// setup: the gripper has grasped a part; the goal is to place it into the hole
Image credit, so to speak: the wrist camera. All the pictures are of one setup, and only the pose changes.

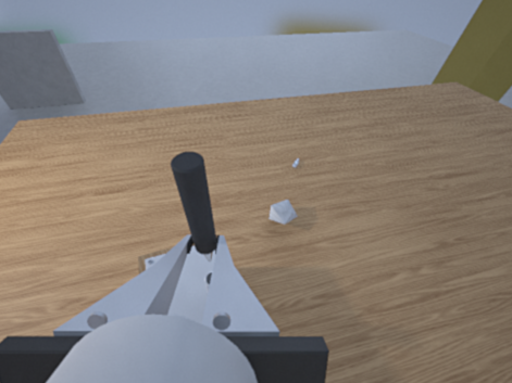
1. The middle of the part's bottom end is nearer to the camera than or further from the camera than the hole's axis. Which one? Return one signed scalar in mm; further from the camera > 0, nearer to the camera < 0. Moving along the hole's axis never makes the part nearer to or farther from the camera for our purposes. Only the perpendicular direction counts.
-2
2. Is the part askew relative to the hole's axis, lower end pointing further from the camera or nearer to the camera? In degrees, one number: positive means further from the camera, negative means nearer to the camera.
-1
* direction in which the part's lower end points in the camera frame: [0.02, 0.69, 0.72]
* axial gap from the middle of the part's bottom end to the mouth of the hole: 39 mm

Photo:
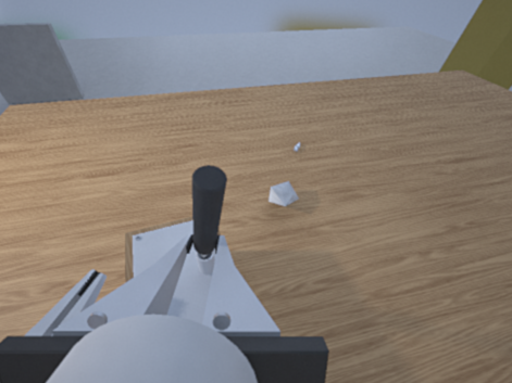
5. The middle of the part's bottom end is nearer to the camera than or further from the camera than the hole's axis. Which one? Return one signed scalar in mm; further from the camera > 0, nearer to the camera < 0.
-4
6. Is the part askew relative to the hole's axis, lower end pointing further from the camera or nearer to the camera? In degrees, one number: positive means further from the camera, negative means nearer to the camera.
9
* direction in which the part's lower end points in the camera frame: [-0.14, 0.58, 0.80]
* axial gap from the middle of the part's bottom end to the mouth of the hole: 3 mm

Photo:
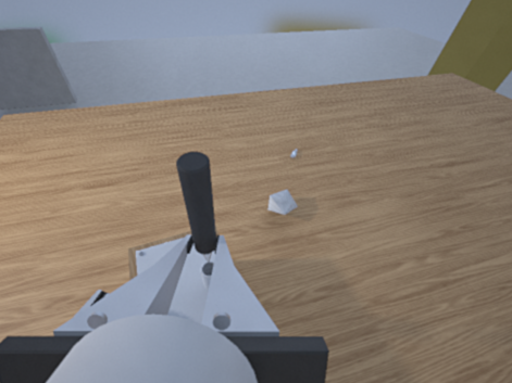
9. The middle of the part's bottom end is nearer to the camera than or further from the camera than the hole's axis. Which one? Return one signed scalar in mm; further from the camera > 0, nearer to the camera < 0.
0
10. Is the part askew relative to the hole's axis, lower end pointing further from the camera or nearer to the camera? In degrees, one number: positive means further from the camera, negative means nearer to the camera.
0
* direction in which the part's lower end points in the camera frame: [-0.02, 0.69, 0.72]
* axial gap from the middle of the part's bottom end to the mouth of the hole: 15 mm

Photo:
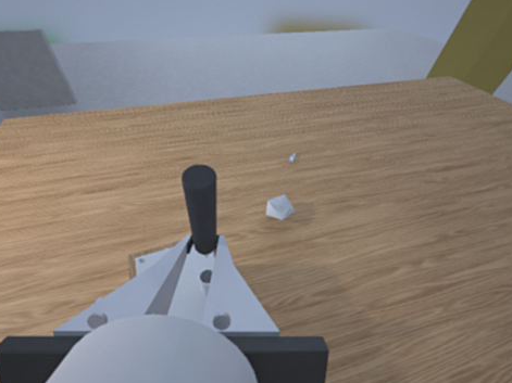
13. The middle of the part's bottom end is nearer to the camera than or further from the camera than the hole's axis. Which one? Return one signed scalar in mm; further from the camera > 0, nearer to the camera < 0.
6
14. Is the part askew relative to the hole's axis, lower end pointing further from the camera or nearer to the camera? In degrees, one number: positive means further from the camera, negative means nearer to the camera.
8
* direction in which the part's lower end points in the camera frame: [-0.08, 0.59, 0.81]
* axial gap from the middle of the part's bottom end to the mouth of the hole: 24 mm

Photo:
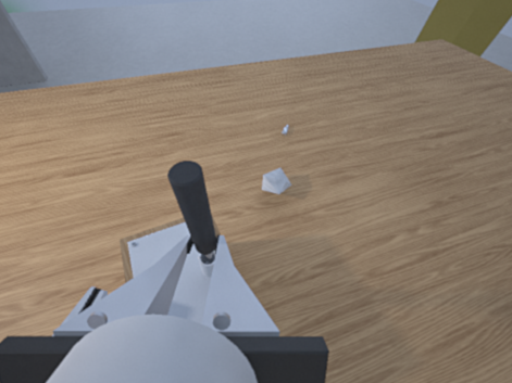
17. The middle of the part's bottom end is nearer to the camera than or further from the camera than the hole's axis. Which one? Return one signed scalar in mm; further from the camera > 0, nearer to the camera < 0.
-1
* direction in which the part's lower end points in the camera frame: [0.02, 0.62, 0.79]
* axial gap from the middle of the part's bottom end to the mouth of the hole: 0 mm
